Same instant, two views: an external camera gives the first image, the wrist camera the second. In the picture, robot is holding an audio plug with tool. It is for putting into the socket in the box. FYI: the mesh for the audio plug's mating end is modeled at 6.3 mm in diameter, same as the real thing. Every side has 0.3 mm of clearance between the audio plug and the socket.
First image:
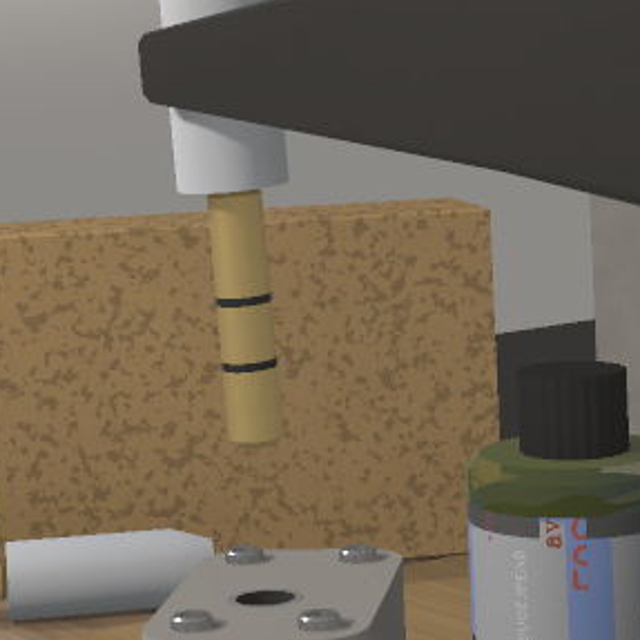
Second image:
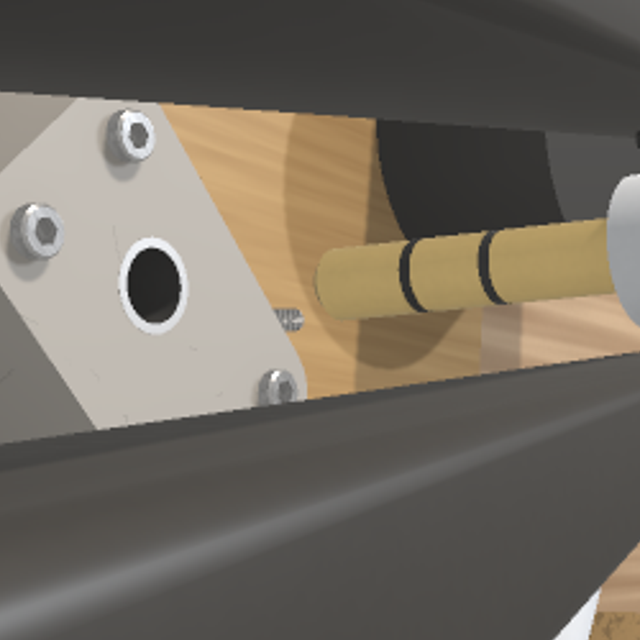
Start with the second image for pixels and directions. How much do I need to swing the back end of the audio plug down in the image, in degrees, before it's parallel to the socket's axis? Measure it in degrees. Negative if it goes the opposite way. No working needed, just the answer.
4

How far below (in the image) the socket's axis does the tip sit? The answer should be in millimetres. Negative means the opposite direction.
0.5

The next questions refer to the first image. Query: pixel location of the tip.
[257, 444]

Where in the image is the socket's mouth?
[265, 598]

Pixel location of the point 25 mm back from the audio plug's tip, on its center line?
[237, 229]

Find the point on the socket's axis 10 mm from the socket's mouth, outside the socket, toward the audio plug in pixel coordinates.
[261, 510]

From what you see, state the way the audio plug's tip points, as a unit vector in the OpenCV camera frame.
[0.09, 1.00, 0.03]

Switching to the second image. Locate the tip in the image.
[329, 285]

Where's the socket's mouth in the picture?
[154, 285]

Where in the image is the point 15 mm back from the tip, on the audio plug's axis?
[481, 269]

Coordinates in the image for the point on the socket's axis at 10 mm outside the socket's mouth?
[249, 282]

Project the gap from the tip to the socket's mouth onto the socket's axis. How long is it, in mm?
17.4 mm

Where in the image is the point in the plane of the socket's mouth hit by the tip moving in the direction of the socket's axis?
[161, 291]

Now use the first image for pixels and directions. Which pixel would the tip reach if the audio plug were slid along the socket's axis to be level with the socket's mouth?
[263, 596]

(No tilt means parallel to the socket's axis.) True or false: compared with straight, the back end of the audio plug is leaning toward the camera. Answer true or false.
true

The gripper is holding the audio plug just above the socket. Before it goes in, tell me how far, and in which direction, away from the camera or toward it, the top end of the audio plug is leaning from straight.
2 degrees, toward the camera
